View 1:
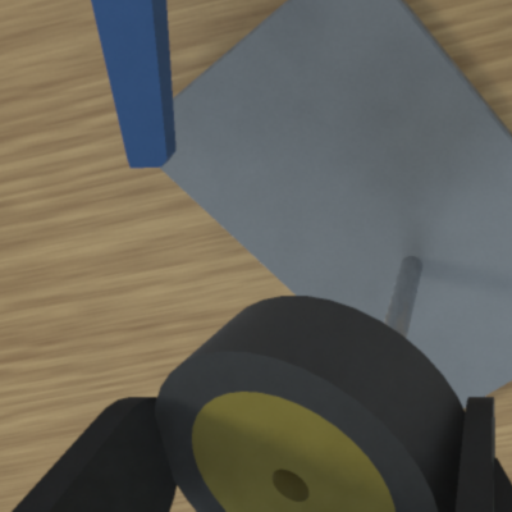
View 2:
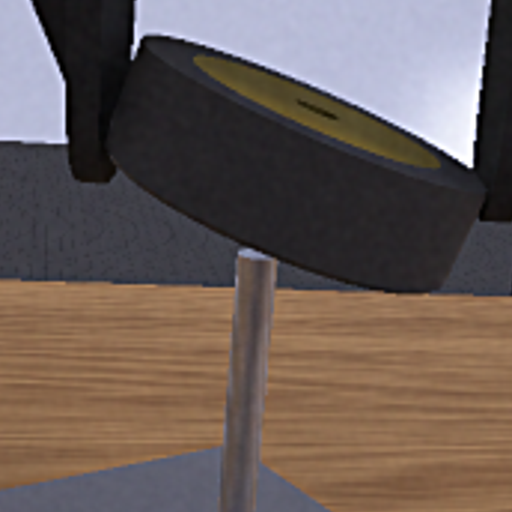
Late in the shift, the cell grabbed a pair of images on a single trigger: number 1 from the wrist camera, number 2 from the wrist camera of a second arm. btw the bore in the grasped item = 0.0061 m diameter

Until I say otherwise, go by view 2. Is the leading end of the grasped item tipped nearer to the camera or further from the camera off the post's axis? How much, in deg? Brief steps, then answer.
If it were straight, the grasped item would be seen about 78° from end-on
It's seen about 78° from end-on
Its rear end leans 78 - 78 = 0°
So: 0°
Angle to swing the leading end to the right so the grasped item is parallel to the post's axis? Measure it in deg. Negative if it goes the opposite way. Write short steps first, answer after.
Leading end at [275, 211]
10 mm back along its center line: [306, 139]
If it were straight, that would be at [282, 133]
The difference has a component of 24.0 px to the right
At about 7.97 px/mm, that's 24.0 / 7.97 = 3.0 mm
Its rear end leans asin(3.0 / 10) = 17° that way, so its leading end points to the left
So: 17
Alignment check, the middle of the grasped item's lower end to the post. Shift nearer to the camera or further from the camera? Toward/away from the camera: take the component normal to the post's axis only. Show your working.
View 2: leading end at [275, 211], post at [258, 254]
View 1: leading end at [341, 415], post at [371, 424]
Let g be the gap along the axis, d the offset away from view 2's camera, and s the offset to the right in view 2
s ≈ 1.9 mm
In view 2 it looks 5.6 mm out along the axis: 0.97 g + 0.25 d = 5.6
In view 1 it looks -0.4 mm out along the axis: 0.73 g + 0.65 d + 0.2 s = -0.4
Solving: g = 8.6 mm, d = -10.8 mm
So: Further
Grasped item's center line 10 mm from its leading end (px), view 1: [306, 464]
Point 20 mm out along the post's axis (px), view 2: [270, 108]
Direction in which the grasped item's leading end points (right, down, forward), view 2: [-0.39, 0.88, 0.26]
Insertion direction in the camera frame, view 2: [-0.10, 0.96, 0.27]
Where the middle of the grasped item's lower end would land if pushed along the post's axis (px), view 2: [270, 275]
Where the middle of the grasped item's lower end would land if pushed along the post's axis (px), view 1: [353, 378]
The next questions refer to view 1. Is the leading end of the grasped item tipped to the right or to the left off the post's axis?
Right
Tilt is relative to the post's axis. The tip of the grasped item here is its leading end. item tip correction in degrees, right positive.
-17
